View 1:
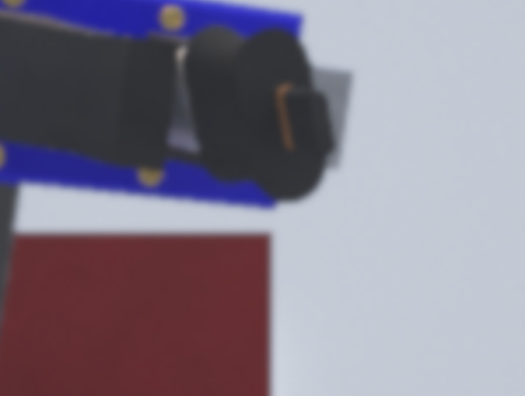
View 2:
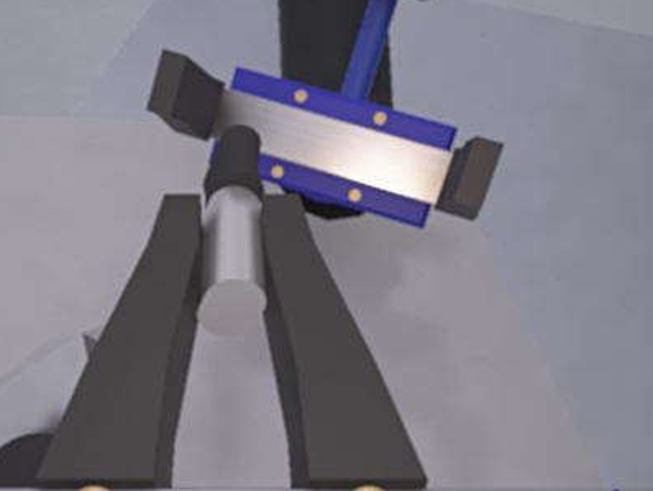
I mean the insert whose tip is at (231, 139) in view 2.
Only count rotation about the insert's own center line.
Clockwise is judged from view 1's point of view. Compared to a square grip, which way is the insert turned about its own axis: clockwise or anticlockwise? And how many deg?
anticlockwise, 20°
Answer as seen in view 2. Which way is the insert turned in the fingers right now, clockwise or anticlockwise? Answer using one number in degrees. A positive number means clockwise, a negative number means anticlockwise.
20
